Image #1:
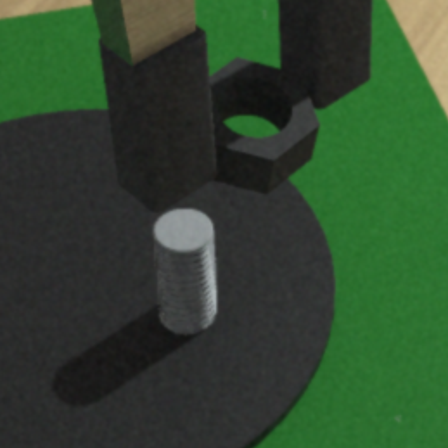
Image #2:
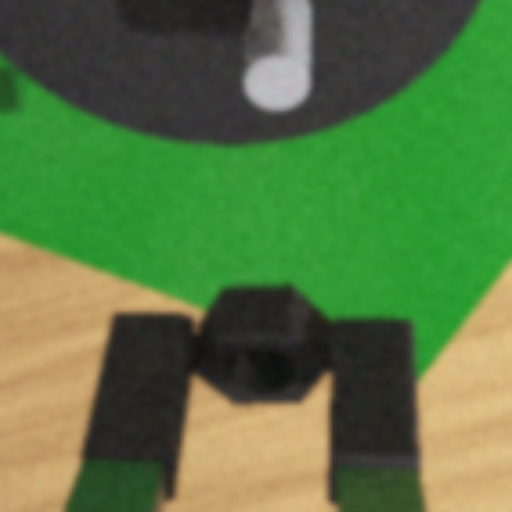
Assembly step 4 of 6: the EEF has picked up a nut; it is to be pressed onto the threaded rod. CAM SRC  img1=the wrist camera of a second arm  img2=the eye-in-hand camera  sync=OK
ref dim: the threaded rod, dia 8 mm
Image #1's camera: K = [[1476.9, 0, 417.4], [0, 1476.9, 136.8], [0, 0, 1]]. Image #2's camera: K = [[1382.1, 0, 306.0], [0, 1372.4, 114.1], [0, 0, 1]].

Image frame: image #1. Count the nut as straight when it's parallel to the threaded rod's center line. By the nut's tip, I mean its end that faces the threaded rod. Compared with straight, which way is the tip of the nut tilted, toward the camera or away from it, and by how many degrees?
Away from the camera, 8.7°
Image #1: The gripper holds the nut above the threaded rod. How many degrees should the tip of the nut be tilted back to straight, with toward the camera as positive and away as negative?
+8.7°
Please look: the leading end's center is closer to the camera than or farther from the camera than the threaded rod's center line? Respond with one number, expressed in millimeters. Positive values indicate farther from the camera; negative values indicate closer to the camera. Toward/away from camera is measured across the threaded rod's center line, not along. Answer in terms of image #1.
-11.2
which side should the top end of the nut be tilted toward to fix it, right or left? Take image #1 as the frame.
left
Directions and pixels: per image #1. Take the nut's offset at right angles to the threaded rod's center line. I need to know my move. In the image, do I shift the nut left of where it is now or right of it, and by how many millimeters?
Left of it, 8.2 mm
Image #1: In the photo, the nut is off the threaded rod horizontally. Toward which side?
The right side
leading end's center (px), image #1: (248, 144)
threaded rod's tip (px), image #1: (183, 229)
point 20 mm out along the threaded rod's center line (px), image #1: (176, 117)
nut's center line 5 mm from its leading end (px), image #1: (253, 117)
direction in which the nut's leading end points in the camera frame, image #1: [-0.20, 0.60, 0.77]
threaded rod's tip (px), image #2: (275, 84)
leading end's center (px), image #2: (264, 319)
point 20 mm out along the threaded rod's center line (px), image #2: (269, 185)
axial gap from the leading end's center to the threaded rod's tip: 26.0 mm
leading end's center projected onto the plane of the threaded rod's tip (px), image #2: (272, 177)
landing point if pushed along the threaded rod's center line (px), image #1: (250, 291)
